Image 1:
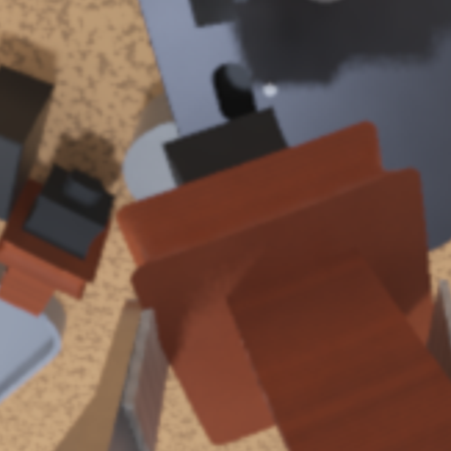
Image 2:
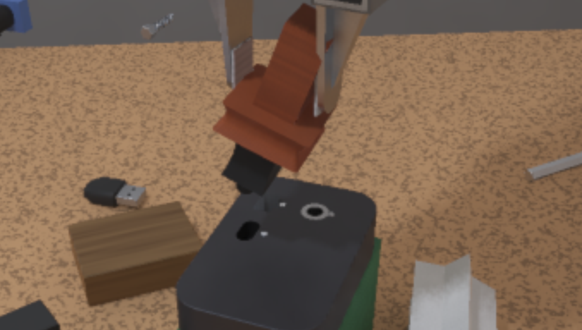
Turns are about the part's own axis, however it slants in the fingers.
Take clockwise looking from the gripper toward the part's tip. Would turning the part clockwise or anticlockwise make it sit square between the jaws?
Clockwise
